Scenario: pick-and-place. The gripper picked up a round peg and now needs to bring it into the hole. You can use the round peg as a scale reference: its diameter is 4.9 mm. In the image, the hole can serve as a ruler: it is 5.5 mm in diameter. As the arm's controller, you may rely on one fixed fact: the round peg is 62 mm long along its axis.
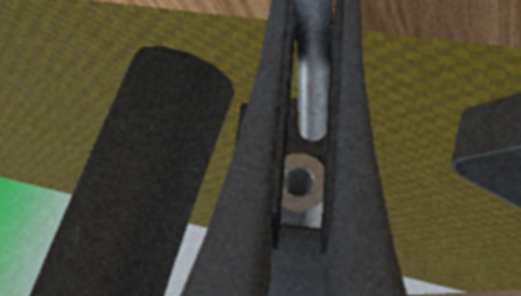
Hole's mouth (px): (298, 181)
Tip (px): (313, 127)
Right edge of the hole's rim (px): (313, 183)
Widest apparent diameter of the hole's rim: 29 px
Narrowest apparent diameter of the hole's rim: 27 px
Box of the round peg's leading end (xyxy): [298, 114, 327, 141]
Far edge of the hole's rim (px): (300, 168)
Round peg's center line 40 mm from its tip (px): (313, 9)
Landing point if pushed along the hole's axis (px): (308, 160)
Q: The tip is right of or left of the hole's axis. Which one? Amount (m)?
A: Right, 0.0012 m
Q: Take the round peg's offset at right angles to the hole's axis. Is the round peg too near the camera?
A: No
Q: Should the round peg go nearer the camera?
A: Yes
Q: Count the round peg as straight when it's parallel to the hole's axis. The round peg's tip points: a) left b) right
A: b
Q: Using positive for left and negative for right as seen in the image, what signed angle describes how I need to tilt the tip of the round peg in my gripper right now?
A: 3.1°
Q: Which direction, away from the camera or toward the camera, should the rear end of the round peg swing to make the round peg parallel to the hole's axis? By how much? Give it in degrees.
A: Away, 0.8°
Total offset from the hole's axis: 0.0046 m
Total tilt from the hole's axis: 3.2°
